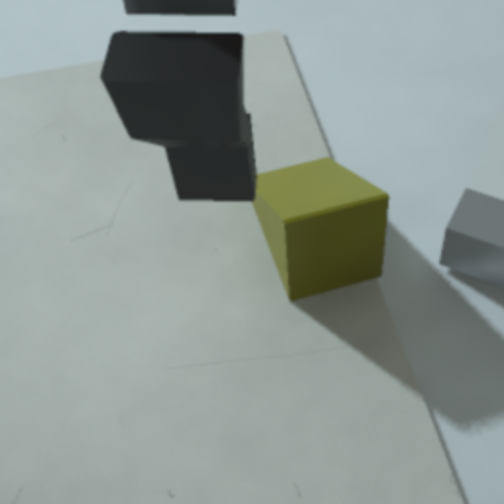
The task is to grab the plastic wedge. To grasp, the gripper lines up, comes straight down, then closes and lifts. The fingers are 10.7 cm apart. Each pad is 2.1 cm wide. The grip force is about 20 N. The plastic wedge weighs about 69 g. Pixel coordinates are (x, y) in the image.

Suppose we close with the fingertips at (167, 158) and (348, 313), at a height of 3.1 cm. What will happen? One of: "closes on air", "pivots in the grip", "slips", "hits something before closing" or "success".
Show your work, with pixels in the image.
Way in: clear.
The fingers overlap it by 1.8 cm from their tips.
They meet a corner or a slope.
That's too steep for friction to hold.
Answer: slips
